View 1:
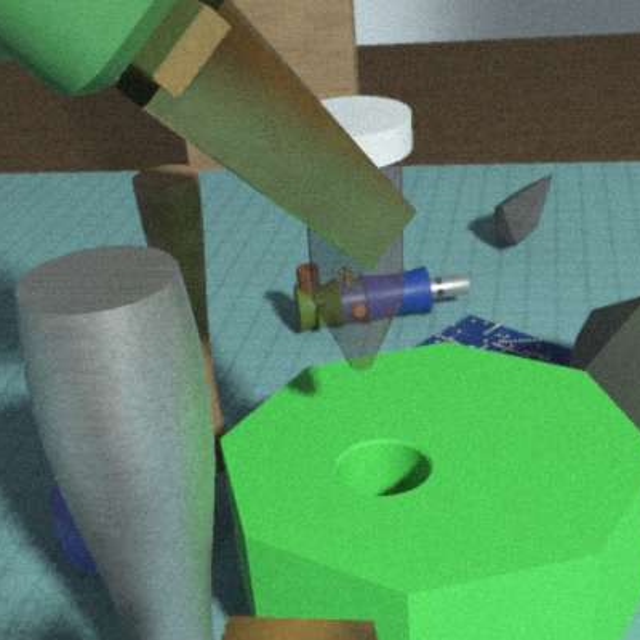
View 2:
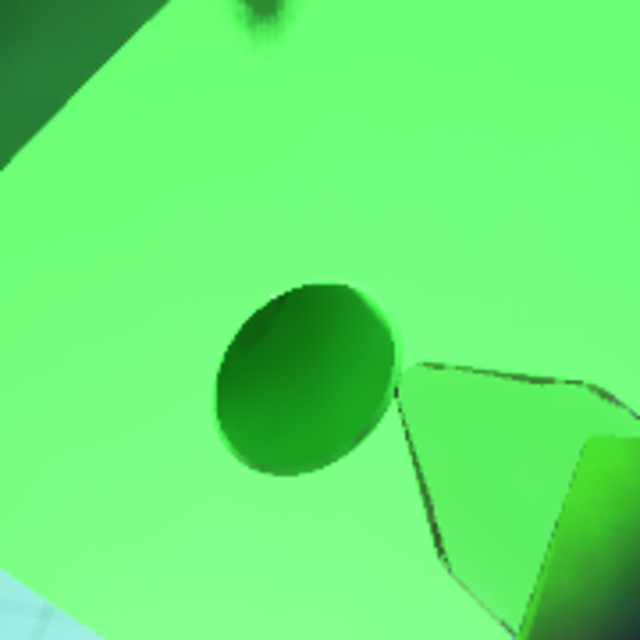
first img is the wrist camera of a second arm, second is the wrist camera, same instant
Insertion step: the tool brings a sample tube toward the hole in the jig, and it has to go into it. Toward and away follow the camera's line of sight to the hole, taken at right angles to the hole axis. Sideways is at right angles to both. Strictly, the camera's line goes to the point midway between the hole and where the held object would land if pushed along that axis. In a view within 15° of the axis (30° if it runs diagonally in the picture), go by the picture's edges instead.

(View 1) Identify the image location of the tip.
(360, 364)
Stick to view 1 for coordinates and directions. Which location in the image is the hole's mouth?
(383, 466)
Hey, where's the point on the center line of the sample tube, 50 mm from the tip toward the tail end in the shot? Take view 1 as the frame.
(353, 191)
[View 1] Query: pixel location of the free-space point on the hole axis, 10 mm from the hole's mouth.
(381, 436)
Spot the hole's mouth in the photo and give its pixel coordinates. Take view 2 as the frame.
(310, 380)
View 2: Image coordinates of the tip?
(418, 385)
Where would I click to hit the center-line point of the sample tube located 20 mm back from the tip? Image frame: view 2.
(526, 480)
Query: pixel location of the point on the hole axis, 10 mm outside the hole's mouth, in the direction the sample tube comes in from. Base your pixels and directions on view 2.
(348, 416)
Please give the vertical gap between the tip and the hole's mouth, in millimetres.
26.1 mm
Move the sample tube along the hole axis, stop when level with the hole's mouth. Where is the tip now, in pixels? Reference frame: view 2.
(306, 292)
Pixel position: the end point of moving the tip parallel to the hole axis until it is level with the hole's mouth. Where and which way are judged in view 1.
(366, 444)
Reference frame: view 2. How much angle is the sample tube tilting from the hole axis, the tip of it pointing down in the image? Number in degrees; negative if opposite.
-2
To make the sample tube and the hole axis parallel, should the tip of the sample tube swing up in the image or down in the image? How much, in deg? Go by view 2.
down, 2 degrees
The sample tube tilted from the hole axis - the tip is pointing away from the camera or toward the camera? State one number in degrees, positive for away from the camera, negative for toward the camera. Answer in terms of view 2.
-2
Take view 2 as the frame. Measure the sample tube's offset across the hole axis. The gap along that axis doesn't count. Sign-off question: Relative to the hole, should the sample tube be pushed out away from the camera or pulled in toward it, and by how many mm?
Out away from the camera, 9.4 mm
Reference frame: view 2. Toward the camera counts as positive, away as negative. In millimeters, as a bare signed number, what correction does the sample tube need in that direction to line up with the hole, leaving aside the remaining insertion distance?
-9.4
